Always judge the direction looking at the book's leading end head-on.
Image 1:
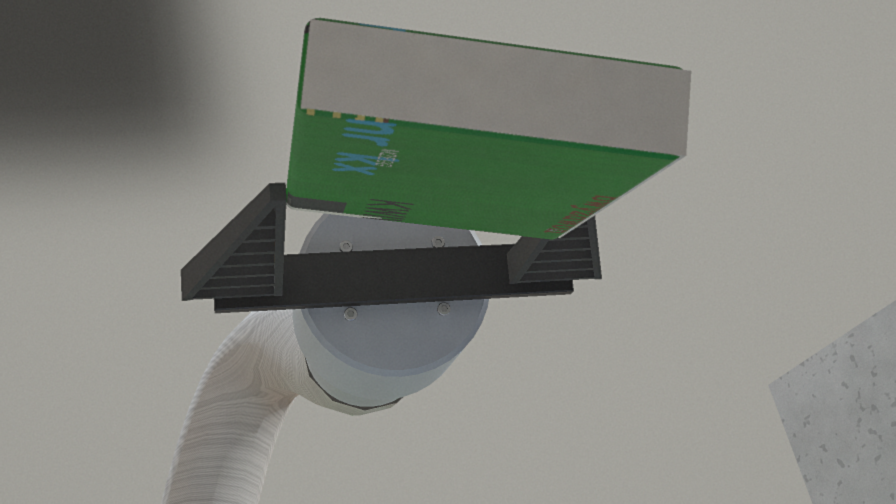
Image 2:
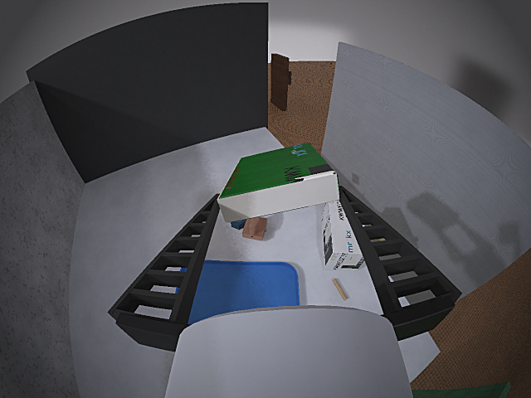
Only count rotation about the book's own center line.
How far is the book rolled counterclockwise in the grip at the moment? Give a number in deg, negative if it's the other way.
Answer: -9

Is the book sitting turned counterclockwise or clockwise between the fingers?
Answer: clockwise
